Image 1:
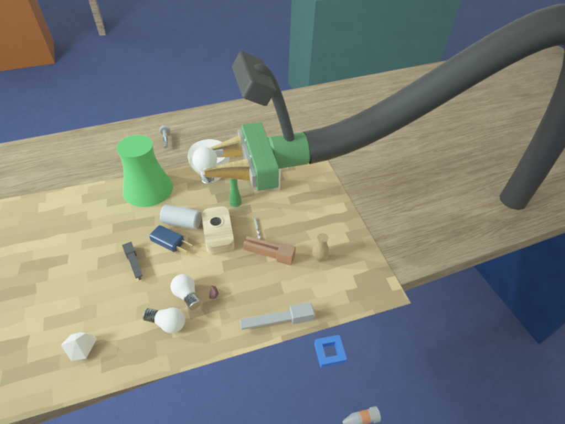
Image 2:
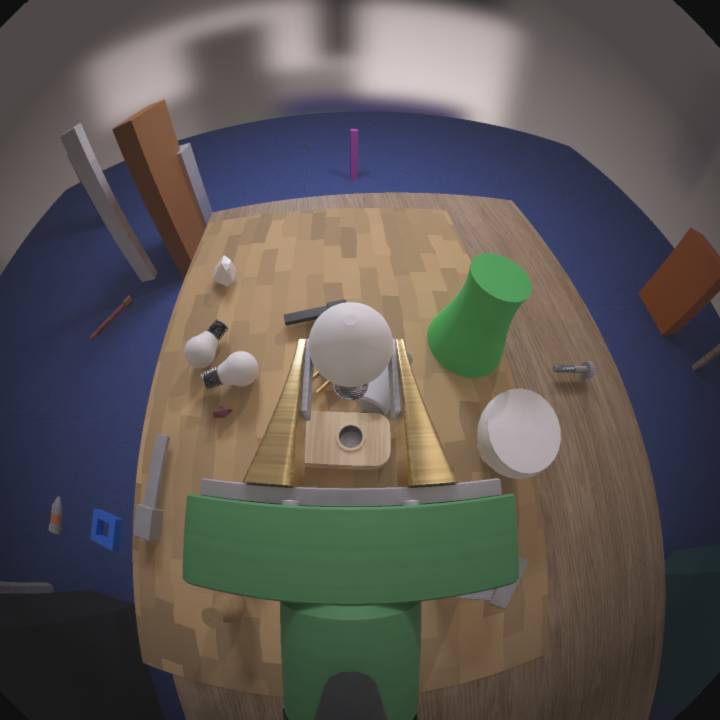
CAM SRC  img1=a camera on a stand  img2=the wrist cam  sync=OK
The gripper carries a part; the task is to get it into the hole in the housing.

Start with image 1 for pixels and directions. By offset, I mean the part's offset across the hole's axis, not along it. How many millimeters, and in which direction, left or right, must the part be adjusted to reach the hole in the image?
2.2 mm, right
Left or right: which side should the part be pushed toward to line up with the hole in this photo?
right
